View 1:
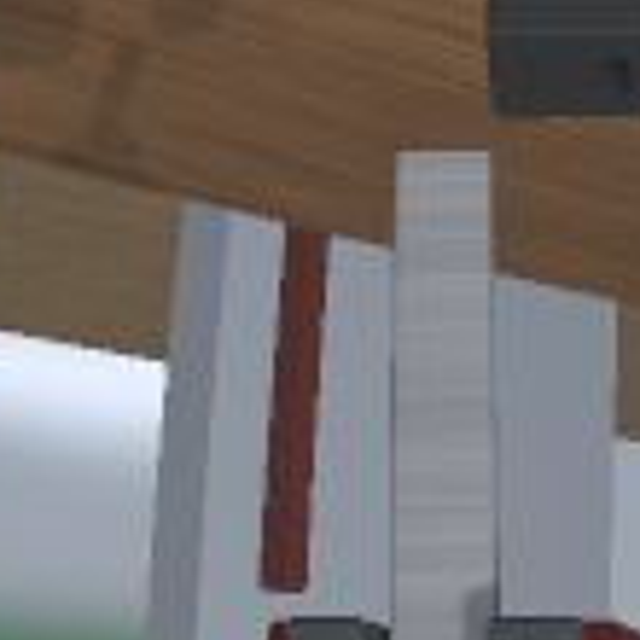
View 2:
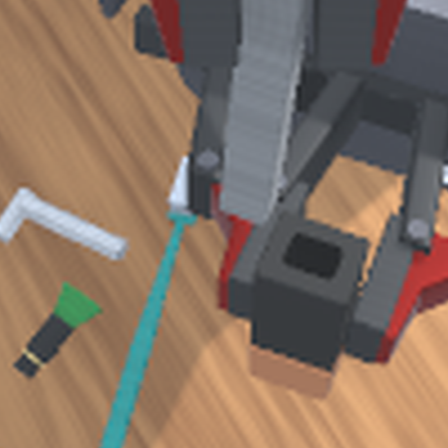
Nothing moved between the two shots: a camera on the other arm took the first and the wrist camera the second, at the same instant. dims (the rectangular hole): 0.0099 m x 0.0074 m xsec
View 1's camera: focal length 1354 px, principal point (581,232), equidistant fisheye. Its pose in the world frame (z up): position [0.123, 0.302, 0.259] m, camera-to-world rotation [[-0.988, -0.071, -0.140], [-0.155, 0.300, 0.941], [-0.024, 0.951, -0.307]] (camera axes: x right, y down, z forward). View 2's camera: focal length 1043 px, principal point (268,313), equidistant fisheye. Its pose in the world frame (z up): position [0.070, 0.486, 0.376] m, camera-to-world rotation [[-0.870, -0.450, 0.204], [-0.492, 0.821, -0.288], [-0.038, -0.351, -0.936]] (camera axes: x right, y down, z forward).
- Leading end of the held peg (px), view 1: (444,168)
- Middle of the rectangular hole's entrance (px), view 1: (580,78)
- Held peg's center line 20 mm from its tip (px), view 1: (444,365)
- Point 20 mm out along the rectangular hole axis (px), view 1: (580,265)
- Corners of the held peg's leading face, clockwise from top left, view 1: (394,152), (489,149), (492,184), (401,187)
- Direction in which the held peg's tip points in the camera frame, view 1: [-0.05, -0.87, 0.49]
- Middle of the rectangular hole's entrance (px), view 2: (313,256)
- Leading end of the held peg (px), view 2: (247,204)
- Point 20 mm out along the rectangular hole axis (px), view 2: (323,191)
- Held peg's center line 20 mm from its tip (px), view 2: (258,130)
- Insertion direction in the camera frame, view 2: [-0.04, 0.48, 0.88]
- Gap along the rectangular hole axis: 9.8 mm
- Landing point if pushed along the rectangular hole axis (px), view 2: (246,235)
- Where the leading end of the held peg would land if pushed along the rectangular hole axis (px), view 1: (449,81)
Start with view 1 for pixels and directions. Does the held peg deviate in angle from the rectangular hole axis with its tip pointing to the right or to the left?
Left
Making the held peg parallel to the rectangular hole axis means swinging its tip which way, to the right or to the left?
Right
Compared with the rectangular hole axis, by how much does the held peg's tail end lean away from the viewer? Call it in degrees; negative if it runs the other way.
-2
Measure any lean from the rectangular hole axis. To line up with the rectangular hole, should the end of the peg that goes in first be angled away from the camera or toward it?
toward
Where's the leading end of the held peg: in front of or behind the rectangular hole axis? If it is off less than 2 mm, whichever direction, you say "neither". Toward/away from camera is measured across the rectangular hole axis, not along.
neither
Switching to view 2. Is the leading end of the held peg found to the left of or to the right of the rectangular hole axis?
Left
